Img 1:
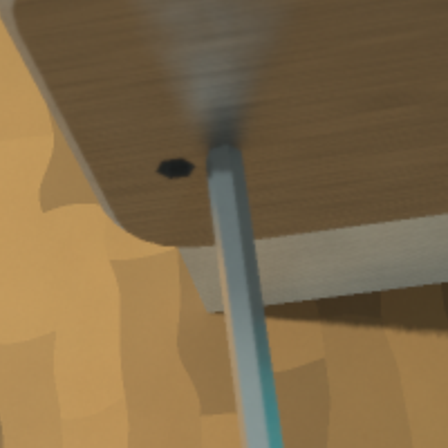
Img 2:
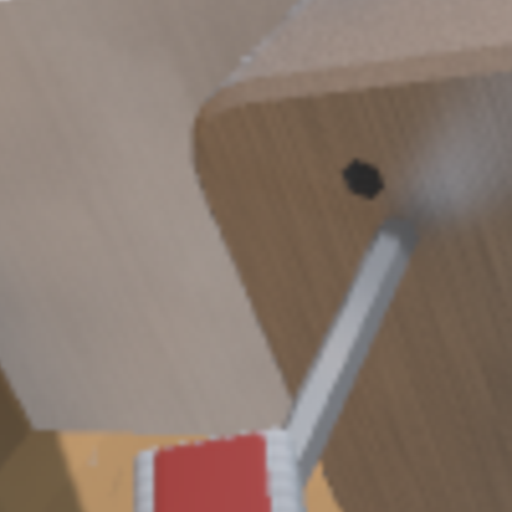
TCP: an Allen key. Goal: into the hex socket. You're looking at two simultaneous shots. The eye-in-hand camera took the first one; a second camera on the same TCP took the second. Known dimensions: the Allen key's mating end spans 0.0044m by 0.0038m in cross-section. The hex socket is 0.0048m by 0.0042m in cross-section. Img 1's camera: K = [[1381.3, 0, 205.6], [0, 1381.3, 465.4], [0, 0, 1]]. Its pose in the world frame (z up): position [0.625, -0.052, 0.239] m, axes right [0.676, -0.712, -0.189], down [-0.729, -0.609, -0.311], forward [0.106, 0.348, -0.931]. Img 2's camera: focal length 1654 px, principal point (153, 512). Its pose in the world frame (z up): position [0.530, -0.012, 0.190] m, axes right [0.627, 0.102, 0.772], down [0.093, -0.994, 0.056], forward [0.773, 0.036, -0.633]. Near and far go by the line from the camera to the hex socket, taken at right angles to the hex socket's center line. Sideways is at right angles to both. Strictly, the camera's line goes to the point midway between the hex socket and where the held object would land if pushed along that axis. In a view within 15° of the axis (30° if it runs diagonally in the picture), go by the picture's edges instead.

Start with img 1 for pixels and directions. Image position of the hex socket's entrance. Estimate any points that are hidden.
(175, 168)
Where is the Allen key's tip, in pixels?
(223, 154)
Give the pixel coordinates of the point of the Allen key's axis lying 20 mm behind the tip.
(242, 299)
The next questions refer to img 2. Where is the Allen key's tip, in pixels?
(398, 232)
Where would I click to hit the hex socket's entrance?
(363, 179)
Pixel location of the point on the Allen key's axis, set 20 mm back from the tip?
(336, 364)
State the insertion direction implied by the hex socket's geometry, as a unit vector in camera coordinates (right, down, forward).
[0.51, -0.66, 0.56]
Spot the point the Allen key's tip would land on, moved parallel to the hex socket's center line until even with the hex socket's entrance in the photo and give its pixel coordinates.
(400, 229)
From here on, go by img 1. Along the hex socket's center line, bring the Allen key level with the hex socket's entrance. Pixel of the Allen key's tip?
(223, 151)
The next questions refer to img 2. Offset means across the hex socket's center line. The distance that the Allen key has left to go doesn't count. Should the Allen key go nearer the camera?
Yes
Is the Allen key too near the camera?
No
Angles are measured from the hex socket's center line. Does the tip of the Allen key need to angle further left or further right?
Further right
